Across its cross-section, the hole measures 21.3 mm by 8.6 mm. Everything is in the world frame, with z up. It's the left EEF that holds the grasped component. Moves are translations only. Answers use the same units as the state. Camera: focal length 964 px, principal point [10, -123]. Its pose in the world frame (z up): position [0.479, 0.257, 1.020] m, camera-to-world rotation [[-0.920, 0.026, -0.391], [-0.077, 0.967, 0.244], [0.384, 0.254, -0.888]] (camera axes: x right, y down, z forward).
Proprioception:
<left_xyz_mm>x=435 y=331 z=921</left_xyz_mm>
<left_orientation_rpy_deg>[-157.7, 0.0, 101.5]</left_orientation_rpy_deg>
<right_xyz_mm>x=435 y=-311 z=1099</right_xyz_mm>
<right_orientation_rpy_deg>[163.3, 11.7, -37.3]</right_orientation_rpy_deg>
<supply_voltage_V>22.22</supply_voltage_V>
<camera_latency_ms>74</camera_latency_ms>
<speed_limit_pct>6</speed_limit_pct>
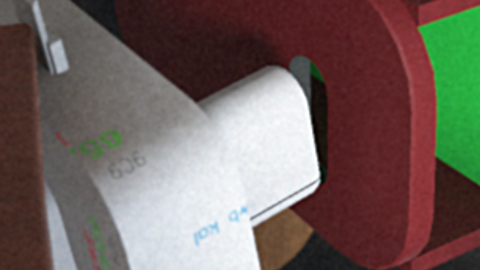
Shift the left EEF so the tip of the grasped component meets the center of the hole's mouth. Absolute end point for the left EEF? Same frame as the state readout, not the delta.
x=428 y=334 z=916
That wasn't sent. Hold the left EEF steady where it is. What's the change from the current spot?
x=0 y=0 z=0
